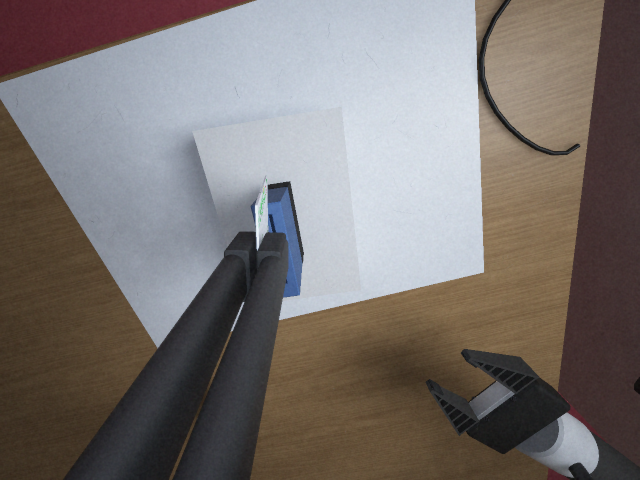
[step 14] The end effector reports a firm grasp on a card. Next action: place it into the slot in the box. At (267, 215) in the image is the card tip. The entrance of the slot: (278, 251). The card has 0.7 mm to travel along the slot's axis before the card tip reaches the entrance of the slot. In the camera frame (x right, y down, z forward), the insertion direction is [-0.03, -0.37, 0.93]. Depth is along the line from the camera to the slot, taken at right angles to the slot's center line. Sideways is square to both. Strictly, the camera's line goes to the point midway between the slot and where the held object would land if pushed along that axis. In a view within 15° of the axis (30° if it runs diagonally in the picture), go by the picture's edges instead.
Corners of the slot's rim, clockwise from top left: (268, 215), (271, 214), (287, 283), (284, 283)
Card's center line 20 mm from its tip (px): (266, 223)
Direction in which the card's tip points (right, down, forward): [-0.15, -0.35, 0.93]
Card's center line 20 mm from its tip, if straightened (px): (262, 224)
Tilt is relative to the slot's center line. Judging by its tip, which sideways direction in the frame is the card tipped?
Left
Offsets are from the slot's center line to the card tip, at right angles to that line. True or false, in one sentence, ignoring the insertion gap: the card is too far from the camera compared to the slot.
False, it is not too far from the camera.
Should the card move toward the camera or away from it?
away
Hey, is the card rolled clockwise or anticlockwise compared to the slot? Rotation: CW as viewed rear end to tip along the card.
Clockwise
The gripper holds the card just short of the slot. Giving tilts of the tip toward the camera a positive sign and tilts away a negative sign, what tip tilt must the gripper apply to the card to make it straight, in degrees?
+4°
